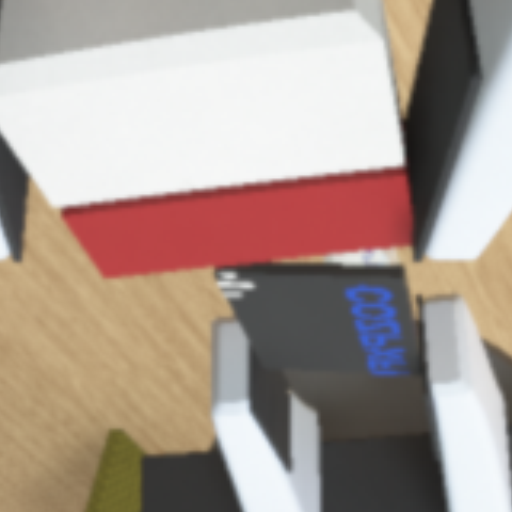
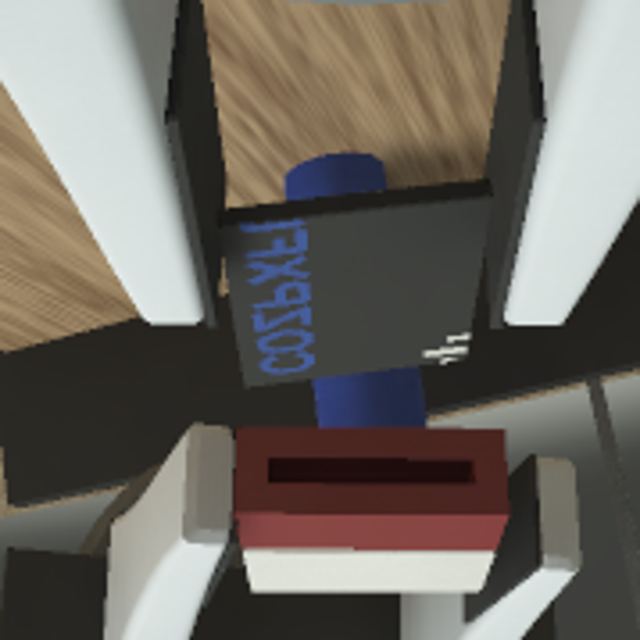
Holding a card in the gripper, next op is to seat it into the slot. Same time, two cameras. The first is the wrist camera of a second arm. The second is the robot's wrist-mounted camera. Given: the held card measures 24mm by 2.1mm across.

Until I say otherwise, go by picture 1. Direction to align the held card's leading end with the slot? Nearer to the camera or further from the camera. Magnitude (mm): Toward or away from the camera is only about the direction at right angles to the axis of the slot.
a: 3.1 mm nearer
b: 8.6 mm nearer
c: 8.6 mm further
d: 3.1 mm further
a

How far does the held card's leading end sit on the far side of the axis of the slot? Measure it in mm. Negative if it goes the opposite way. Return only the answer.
3.1

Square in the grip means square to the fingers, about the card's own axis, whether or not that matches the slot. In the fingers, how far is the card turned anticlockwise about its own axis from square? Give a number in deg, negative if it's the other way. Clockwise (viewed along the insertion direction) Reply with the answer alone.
8

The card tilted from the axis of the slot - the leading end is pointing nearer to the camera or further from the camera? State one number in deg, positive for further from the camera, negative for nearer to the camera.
0

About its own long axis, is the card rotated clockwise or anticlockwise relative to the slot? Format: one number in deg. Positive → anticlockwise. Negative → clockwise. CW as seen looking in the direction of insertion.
8

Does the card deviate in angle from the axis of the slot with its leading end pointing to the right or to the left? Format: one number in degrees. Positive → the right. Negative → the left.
0
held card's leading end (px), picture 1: [307, 269]
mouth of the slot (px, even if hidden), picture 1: [256, 215]
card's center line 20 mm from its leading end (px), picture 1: [331, 333]
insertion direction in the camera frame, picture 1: [-0.23, -0.41, -0.89]
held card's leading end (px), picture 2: [354, 365]
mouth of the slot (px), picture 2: [371, 470]
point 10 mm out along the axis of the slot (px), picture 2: [373, 438]
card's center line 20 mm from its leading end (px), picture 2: [354, 272]
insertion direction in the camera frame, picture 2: [-0.03, 0.42, 0.90]
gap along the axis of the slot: 21.0 mm
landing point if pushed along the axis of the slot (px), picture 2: [352, 440]
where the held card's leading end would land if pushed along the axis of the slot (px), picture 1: [276, 181]
